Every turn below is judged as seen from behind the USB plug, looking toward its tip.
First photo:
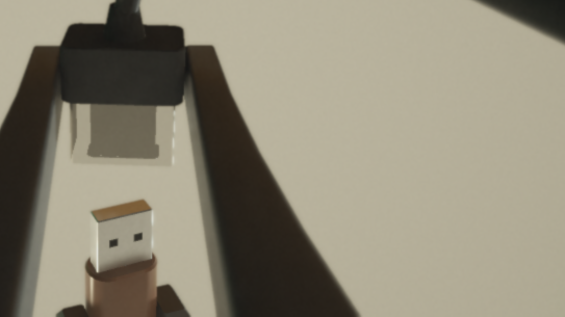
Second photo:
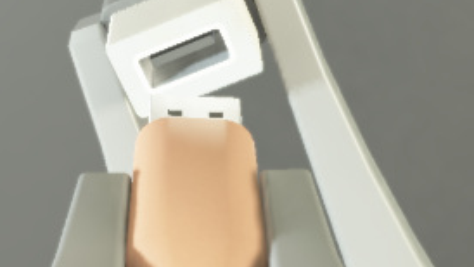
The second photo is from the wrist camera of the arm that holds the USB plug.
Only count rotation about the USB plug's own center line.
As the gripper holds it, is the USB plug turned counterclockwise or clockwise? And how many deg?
clockwise, 4°

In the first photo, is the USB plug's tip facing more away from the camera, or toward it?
toward
